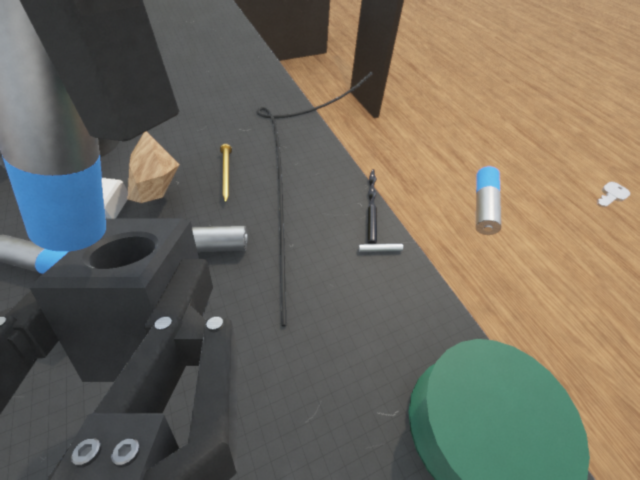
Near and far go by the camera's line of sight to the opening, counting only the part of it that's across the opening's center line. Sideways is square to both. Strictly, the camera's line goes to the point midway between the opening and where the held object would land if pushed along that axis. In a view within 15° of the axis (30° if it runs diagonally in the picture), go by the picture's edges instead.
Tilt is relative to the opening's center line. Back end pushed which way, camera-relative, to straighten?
Away from the camera.

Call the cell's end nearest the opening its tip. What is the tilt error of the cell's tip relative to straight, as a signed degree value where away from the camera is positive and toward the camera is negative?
+23°

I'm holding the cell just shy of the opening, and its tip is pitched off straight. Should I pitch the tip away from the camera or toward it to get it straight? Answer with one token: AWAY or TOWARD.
TOWARD

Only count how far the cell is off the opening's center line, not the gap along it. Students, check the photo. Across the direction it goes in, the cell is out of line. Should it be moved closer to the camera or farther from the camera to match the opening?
Farther

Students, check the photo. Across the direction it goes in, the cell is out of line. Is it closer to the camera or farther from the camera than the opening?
Closer

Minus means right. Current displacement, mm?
11 mm

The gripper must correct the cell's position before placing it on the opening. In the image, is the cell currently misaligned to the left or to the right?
To the left

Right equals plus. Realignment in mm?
11 mm

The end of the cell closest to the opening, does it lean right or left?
It leans left.
